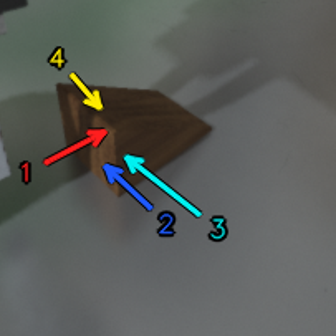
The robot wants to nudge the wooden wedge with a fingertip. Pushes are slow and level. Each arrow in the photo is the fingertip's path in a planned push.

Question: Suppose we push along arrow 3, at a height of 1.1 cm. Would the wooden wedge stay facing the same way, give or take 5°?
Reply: No
